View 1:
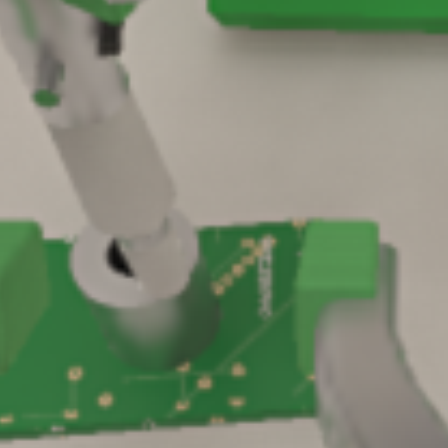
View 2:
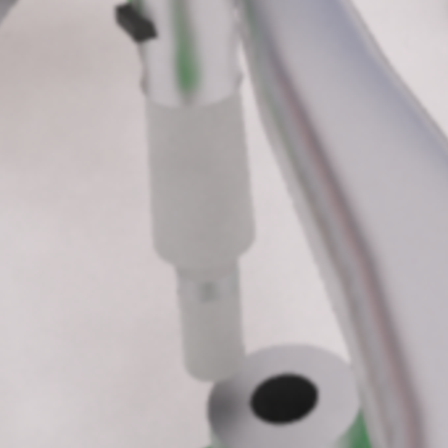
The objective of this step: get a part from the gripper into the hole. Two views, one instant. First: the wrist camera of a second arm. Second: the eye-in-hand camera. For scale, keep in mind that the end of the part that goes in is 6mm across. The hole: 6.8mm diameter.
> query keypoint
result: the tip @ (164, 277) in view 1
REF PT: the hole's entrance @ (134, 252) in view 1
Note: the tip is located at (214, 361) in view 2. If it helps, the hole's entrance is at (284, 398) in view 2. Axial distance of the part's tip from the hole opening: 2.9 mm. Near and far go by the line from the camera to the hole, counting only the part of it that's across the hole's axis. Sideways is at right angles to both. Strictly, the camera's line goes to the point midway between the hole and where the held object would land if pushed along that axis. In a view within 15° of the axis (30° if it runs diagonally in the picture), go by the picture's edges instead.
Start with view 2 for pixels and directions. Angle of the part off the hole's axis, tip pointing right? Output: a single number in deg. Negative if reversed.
-2

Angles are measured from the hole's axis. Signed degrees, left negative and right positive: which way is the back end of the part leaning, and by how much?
+2°

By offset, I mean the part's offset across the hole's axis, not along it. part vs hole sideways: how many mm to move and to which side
6.3 mm, right

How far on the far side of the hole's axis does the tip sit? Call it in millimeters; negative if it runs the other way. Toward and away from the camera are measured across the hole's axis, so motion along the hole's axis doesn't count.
3.5

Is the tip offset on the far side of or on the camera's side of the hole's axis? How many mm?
3.5 mm to the far side
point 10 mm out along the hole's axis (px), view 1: (114, 204)
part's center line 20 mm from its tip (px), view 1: (117, 171)
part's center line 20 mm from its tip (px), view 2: (201, 194)
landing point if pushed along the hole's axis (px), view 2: (217, 384)
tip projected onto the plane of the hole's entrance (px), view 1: (169, 290)

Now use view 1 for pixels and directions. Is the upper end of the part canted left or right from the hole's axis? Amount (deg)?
1° left
